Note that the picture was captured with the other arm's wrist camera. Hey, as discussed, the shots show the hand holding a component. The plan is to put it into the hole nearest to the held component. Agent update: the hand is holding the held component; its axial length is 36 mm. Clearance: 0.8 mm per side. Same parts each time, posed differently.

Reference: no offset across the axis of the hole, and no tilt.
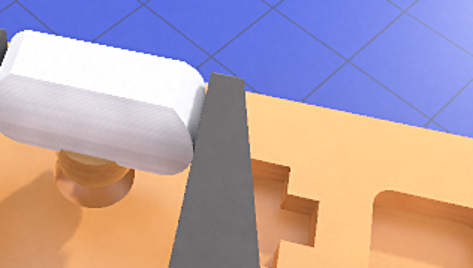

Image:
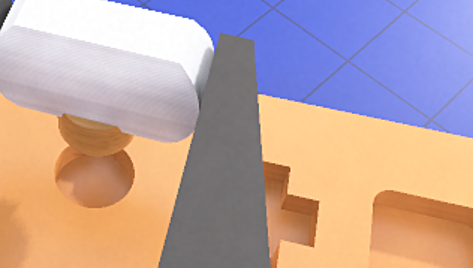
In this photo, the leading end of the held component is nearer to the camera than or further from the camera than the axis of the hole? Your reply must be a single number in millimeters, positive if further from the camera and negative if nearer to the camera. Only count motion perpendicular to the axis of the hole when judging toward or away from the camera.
+3
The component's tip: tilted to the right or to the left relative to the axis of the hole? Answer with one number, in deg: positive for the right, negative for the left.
-0.9
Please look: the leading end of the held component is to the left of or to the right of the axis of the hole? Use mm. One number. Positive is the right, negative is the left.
0

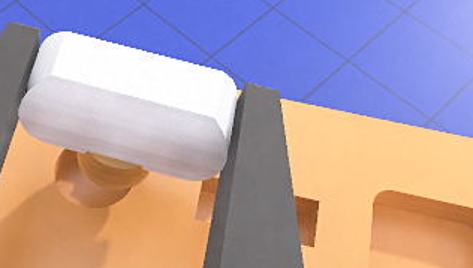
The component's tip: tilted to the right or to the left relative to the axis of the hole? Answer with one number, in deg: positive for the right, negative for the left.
-6.0
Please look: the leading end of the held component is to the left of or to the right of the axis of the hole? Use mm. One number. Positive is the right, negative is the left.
+5

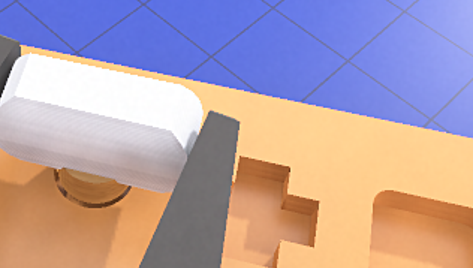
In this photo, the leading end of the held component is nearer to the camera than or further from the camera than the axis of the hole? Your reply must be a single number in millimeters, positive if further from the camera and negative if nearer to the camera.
0
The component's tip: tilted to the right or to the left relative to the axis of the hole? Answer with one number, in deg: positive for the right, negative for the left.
-0.2
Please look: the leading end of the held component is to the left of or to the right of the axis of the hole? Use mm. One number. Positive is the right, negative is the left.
0

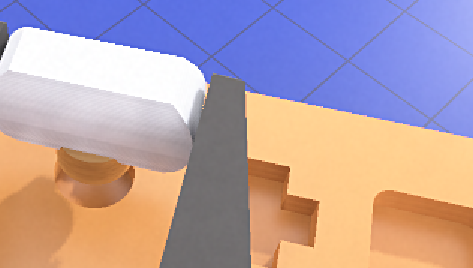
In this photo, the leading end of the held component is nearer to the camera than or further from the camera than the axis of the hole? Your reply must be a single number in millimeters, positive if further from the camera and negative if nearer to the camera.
0
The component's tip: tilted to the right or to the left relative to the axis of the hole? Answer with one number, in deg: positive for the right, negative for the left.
+0.4
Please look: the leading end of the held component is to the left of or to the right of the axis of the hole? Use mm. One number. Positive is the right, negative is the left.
0

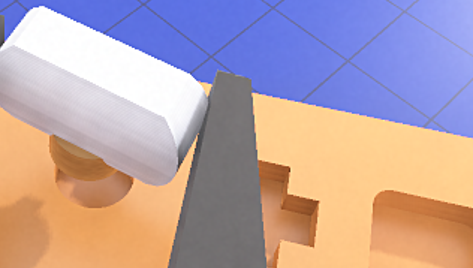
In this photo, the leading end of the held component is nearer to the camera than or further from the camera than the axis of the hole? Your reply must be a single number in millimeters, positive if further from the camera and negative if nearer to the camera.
-1
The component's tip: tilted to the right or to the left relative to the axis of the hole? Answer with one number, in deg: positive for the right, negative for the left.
-4.0
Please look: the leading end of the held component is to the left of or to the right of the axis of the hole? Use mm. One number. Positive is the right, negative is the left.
-2

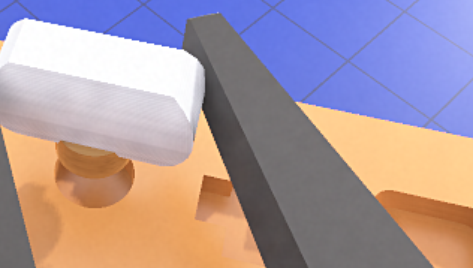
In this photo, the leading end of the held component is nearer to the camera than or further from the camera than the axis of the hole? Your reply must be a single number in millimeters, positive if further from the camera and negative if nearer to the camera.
+1
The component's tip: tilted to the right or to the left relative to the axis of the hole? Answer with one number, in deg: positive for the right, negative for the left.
0.0
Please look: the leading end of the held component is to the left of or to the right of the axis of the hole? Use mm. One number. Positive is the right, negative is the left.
0

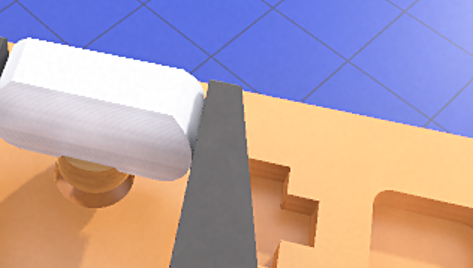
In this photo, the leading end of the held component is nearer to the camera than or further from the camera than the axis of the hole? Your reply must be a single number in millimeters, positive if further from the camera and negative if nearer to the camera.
0
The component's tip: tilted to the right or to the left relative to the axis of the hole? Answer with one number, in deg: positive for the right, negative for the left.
-0.2
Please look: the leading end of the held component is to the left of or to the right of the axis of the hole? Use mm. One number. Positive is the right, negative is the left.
0
